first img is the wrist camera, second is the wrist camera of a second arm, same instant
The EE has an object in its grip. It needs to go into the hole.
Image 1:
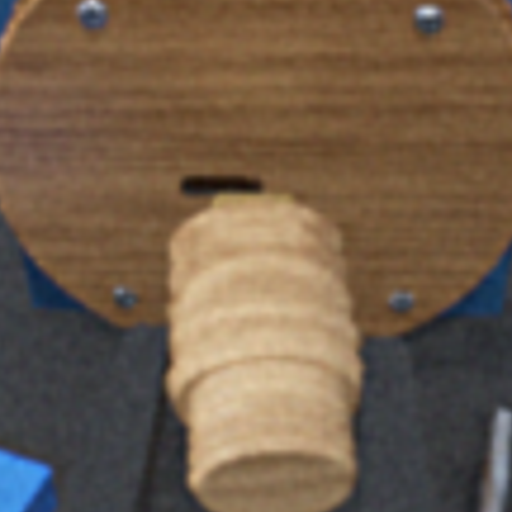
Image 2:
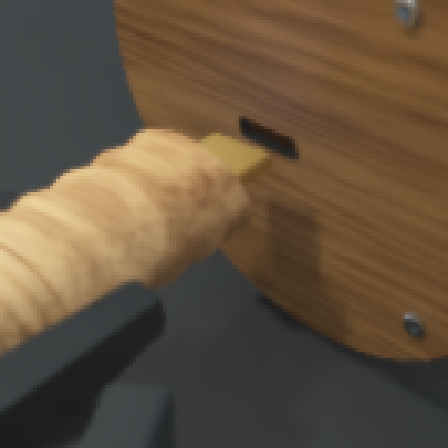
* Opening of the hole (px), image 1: x=221, y=186
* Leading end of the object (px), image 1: x=253, y=201
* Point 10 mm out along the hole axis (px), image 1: x=218, y=224
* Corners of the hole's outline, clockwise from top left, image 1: x=178, y=175, x=264, y=176, x=264, y=198, x=180, y=196
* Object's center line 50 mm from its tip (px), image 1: x=269, y=420
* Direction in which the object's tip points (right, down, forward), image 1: [-0.07, -0.62, 0.78]
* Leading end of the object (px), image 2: x=243, y=149
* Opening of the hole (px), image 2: x=268, y=138
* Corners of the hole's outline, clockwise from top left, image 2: x=237, y=114, x=296, y=140, x=299, y=163, x=241, y=136
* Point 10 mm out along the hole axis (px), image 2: x=226, y=164
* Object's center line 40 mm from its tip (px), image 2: x=51, y=268
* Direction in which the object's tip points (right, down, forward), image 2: [0.61, -0.50, 0.61]
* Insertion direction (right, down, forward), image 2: [0.67, -0.53, 0.52]
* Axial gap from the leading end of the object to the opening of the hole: 10.8 mm
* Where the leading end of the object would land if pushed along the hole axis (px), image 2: x=288, y=120
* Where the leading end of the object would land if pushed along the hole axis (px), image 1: x=255, y=160
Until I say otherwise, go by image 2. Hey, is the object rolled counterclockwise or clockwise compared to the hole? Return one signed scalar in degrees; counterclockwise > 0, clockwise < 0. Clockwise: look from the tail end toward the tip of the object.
0.0
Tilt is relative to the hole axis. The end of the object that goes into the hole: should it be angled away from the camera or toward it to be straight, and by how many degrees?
Toward the camera, 6.4°
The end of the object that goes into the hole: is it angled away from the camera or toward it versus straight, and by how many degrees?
Away from the camera, 6.4°
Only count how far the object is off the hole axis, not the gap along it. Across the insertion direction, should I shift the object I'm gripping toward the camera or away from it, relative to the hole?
I should shift it away from the camera.
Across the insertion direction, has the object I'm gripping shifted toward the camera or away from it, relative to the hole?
It has shifted toward the camera.
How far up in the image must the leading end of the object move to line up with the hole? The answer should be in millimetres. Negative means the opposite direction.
-0.6
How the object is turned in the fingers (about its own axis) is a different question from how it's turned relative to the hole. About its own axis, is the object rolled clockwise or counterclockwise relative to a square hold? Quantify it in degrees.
Counterclockwise, 0.5°
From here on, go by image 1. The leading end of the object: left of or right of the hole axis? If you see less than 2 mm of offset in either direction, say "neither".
Right
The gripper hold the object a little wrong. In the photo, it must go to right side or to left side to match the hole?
Left side
